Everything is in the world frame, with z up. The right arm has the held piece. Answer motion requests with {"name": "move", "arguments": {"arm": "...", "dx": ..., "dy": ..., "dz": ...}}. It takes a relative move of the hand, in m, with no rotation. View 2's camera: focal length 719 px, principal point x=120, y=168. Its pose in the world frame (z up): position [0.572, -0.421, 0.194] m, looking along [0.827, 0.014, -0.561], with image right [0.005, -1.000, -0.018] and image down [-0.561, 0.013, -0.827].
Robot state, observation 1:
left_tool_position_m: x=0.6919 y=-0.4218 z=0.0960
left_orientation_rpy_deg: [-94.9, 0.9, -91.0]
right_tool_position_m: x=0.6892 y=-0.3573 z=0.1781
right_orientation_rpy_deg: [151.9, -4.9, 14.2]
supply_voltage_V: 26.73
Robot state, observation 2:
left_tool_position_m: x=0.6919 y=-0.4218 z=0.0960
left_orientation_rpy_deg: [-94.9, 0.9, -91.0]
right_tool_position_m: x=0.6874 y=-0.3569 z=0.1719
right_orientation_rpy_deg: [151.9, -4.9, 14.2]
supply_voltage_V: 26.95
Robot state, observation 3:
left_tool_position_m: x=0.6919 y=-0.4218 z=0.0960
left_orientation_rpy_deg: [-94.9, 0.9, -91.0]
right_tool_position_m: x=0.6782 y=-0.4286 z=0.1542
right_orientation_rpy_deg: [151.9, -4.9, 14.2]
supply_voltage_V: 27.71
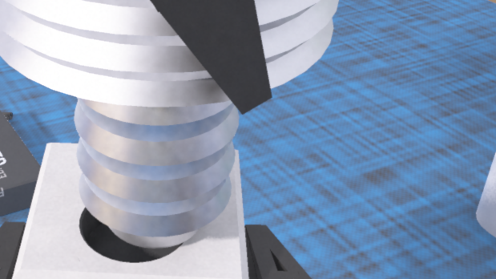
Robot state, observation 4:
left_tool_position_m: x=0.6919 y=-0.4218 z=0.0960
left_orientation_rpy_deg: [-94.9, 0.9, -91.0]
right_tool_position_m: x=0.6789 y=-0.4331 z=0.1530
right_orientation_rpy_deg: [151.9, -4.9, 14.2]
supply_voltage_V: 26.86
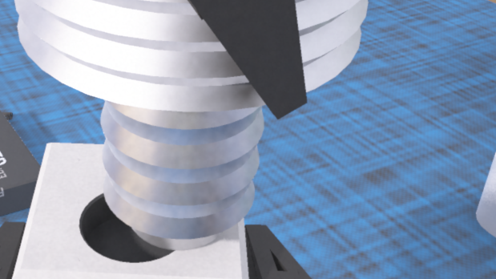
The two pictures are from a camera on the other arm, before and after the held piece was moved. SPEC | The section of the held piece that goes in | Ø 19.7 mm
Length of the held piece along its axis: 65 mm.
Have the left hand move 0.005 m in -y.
{"name": "move", "arguments": {"arm": "left", "dx": 0.0000, "dy": -0.0050, "dz": 0.0000}}
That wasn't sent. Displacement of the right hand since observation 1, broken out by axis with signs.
x=-0.0103 y=-0.0758 z=-0.0251
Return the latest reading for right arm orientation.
[151.9, -4.9, 14.2]
